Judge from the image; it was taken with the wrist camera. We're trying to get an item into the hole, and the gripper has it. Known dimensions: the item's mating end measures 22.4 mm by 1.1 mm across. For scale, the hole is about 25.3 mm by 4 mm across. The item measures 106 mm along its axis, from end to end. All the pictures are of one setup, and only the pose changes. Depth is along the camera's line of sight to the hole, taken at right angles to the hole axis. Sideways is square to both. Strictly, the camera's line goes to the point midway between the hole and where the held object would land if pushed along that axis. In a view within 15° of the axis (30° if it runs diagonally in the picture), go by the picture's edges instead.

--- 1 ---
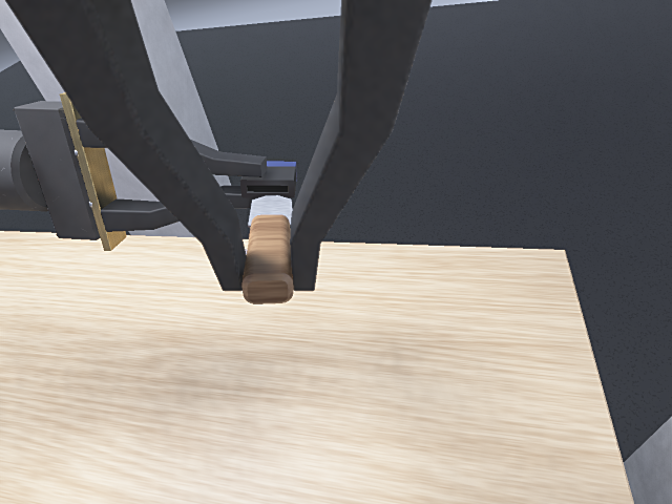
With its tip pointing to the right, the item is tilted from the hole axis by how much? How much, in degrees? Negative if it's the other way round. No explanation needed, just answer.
-4

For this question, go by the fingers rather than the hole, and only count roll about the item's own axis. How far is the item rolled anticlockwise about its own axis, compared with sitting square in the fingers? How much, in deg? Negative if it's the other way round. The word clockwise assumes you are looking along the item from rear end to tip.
0

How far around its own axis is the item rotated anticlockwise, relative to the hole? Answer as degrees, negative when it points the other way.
0

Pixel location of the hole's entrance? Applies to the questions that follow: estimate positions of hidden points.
(267, 189)

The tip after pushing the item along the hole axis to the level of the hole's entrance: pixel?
(273, 189)

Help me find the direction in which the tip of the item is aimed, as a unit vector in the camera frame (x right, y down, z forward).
[-0.10, -0.47, 0.88]

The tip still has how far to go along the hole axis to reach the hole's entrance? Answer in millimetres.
11.9 mm

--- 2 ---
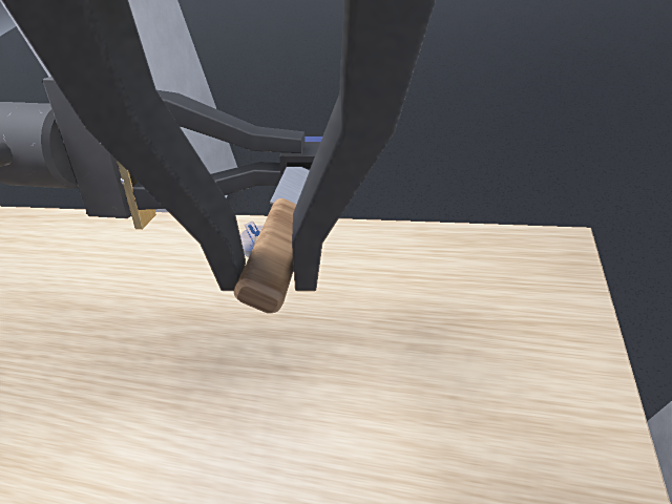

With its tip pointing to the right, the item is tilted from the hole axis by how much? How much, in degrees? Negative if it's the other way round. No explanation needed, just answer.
9

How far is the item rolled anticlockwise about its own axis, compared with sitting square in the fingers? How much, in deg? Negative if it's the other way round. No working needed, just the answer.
-24

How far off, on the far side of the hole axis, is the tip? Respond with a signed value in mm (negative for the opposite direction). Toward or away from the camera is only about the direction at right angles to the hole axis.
-2.0

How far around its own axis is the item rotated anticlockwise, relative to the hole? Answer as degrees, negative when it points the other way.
-24

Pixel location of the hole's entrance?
(307, 165)

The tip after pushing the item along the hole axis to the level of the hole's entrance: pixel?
(307, 162)

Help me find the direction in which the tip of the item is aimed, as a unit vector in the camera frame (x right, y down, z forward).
[0.14, -0.63, 0.77]

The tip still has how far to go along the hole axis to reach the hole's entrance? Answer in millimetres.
12.1 mm

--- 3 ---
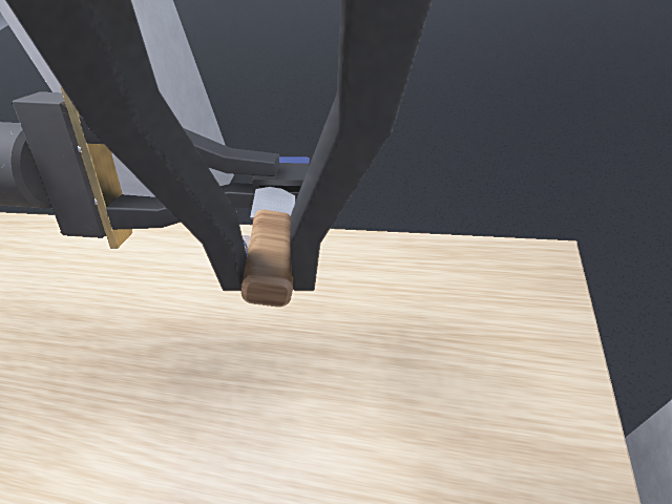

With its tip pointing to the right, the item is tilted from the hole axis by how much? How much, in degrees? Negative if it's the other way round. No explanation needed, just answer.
-2

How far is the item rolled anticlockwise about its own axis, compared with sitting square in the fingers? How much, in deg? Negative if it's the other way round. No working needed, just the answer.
-11

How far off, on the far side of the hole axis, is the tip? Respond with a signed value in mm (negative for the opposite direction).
-0.5

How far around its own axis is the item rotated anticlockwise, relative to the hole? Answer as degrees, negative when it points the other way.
-11

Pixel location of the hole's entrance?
(281, 189)

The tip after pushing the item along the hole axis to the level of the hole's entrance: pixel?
(276, 187)

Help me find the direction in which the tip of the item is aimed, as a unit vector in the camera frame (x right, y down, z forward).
[-0.07, -0.52, 0.85]

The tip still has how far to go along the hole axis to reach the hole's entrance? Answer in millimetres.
1.2 mm

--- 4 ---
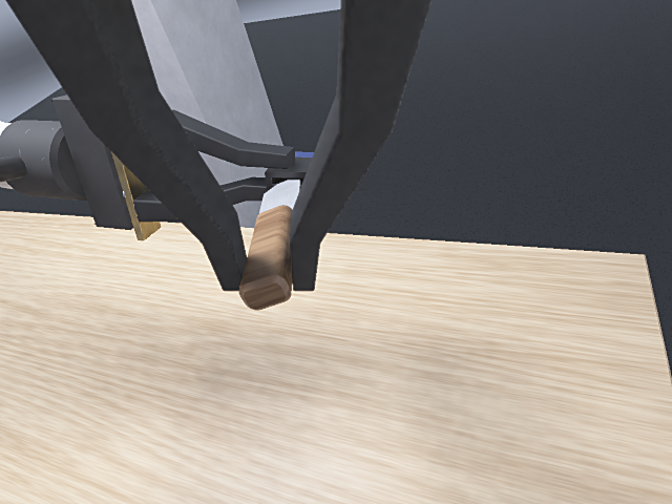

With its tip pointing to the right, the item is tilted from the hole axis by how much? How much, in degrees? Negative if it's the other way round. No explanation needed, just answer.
-8

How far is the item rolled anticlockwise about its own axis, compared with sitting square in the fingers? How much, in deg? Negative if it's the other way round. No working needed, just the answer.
23

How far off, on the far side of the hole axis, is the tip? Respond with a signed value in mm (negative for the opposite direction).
3.2

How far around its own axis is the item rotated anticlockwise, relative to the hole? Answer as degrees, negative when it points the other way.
20

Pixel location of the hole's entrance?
(293, 181)

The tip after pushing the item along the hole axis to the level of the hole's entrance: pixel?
(283, 181)

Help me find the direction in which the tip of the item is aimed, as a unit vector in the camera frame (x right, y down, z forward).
[-0.02, -0.56, 0.83]

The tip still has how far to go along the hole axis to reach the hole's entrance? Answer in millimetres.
0.8 mm

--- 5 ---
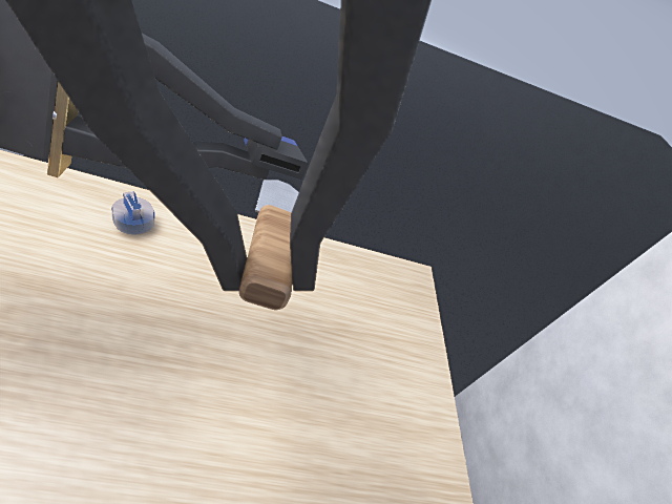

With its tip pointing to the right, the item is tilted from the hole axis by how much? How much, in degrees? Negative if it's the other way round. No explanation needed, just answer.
13

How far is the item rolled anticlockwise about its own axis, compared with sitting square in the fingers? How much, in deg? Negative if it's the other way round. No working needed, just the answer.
-22

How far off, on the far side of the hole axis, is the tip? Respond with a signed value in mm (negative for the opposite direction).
4.0

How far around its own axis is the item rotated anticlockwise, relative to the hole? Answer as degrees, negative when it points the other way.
1

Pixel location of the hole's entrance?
(280, 163)

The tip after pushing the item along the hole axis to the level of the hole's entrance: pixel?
(278, 171)

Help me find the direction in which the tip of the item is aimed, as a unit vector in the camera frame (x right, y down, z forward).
[-0.02, -0.56, 0.83]

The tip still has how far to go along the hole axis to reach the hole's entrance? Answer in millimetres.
14.9 mm

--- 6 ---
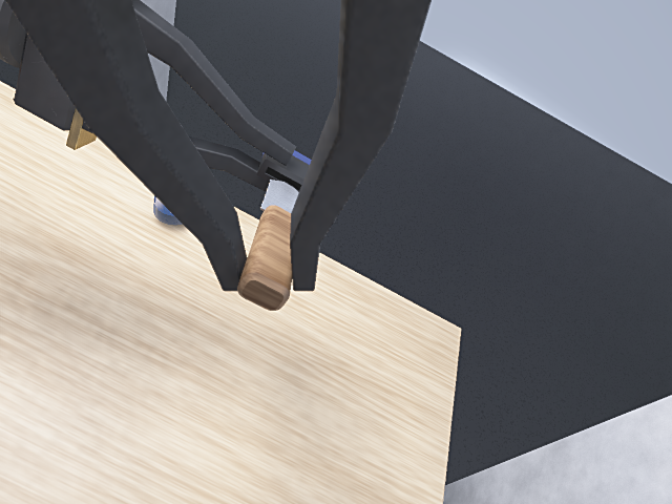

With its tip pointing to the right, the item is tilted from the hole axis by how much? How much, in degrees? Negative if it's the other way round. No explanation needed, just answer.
2

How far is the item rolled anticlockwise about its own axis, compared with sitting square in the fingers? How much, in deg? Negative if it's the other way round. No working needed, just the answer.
-32

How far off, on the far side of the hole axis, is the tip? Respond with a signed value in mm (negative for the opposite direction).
2.4

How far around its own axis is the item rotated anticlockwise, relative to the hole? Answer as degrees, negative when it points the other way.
-2

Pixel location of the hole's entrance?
(286, 180)

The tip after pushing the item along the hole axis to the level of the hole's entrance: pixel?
(289, 185)

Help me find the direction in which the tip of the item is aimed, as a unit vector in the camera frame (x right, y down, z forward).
[0.02, -0.54, 0.84]

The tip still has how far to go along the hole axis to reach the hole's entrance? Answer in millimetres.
0.3 mm

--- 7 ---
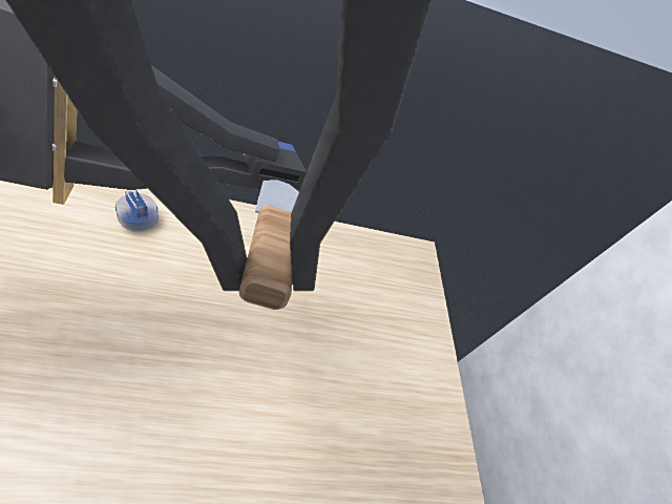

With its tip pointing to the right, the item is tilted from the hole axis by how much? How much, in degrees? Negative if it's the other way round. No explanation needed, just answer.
13

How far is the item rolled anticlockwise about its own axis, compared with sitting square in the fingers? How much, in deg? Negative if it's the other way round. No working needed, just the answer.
-21

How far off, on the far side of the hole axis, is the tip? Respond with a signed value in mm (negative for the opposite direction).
-2.7

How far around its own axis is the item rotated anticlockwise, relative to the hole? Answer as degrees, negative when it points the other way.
-1

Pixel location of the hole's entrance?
(280, 175)

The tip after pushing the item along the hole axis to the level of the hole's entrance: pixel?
(278, 171)

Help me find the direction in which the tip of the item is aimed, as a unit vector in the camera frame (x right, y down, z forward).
[-0.02, -0.56, 0.83]

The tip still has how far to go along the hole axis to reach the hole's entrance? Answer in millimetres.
12.7 mm
